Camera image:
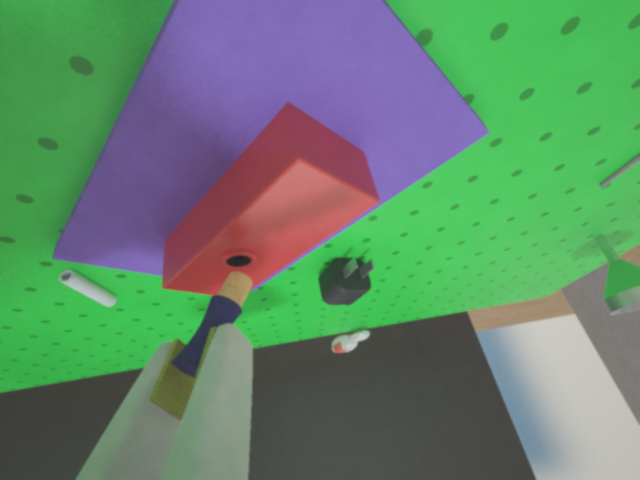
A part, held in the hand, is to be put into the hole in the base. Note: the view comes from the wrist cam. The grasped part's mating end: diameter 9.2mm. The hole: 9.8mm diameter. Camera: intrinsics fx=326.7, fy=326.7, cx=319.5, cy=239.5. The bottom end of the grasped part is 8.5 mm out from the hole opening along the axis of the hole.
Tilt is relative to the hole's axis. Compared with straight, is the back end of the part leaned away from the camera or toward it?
Toward the camera
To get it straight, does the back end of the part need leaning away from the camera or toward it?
Away from the camera
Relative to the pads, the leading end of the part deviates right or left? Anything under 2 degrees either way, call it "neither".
Right
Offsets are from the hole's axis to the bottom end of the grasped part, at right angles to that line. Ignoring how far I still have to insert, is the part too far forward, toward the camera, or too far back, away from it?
It's too far forward.
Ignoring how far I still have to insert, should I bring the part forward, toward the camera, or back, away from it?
I should bring it back.
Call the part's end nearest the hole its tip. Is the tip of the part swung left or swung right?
It's swung right.
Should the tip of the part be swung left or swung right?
It should be swung left.
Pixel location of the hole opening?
(238, 261)
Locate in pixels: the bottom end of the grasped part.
(241, 279)
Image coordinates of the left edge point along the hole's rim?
(225, 262)
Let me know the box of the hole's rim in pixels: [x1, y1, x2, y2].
[225, 255, 251, 267]
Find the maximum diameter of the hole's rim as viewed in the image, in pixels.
26
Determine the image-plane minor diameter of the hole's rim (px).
12
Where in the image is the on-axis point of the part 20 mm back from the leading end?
(214, 326)
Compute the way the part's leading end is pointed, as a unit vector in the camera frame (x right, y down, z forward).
[0.27, -0.69, 0.67]
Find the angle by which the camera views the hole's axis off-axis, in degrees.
62
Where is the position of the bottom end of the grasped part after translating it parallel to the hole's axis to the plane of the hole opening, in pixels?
(240, 259)
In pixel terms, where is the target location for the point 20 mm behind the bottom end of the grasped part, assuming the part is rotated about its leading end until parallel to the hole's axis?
(244, 332)
